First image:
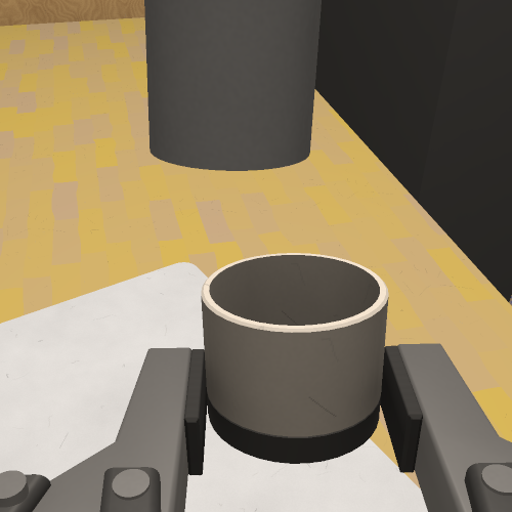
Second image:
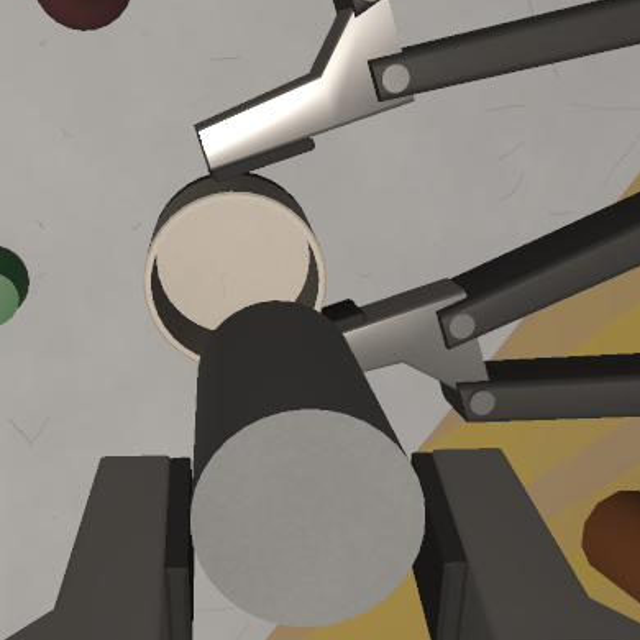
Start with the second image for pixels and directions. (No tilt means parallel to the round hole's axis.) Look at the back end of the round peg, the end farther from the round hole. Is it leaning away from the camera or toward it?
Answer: Toward it
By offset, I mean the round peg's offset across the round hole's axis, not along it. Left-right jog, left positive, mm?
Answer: 4.5 mm
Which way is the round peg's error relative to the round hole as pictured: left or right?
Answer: Right
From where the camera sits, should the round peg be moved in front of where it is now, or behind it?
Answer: in front
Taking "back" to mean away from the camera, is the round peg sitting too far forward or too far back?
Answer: too far back
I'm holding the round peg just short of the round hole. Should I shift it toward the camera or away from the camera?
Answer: I should shift it toward the camera.
